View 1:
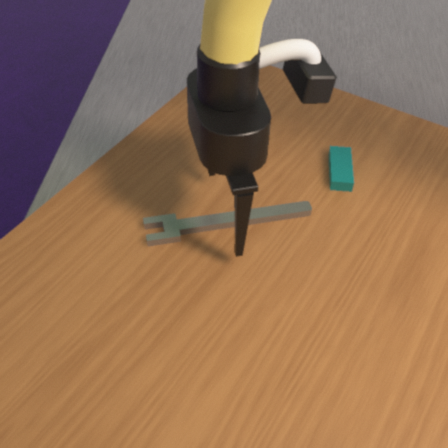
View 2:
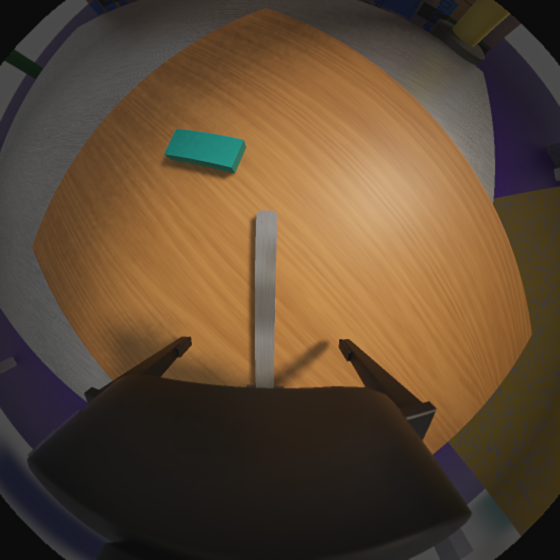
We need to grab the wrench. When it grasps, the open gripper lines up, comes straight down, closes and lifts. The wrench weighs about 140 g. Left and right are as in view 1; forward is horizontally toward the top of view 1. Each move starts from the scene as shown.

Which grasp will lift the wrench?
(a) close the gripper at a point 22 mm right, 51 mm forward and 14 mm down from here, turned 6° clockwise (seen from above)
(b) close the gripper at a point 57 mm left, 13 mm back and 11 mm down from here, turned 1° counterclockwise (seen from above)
(b)
